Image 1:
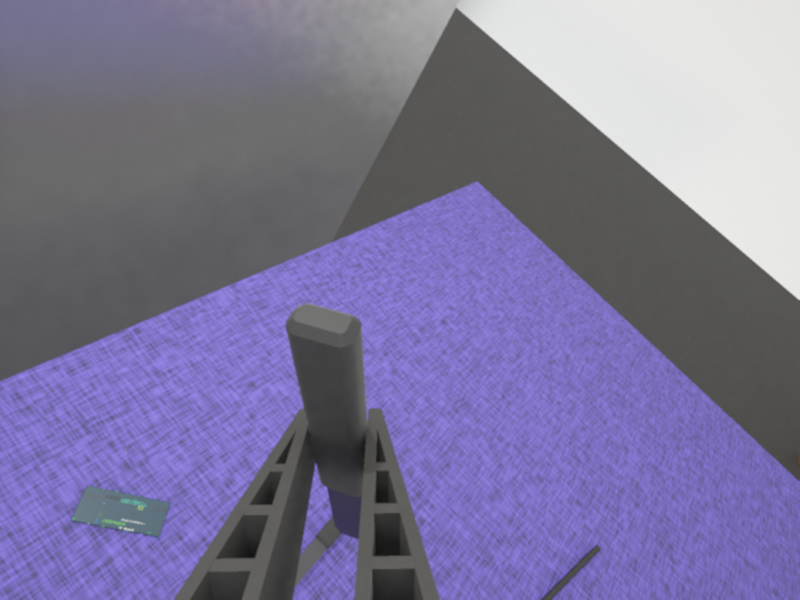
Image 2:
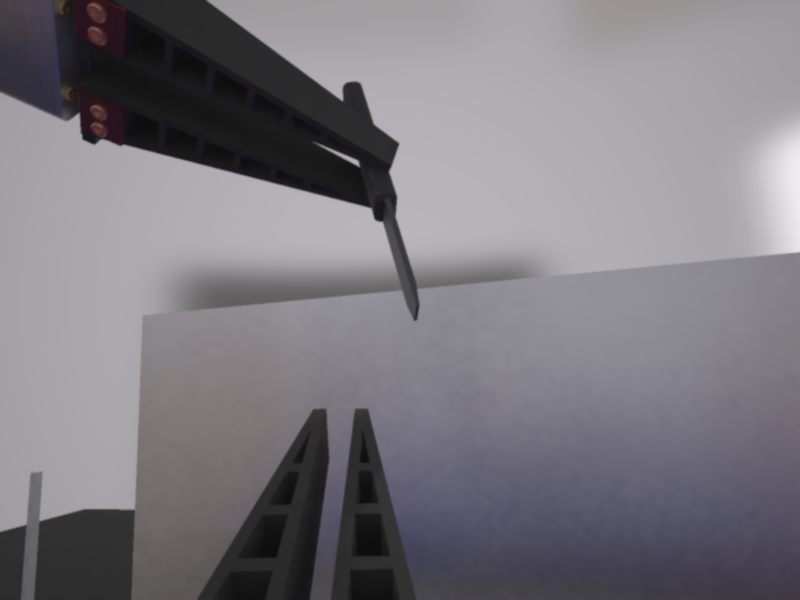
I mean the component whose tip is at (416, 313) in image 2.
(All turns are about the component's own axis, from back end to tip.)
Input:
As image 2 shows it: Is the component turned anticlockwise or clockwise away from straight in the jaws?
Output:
anticlockwise
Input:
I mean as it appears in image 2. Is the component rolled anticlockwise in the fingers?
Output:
yes
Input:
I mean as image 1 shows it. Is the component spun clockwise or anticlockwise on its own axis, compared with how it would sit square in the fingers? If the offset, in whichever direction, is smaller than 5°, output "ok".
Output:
clockwise
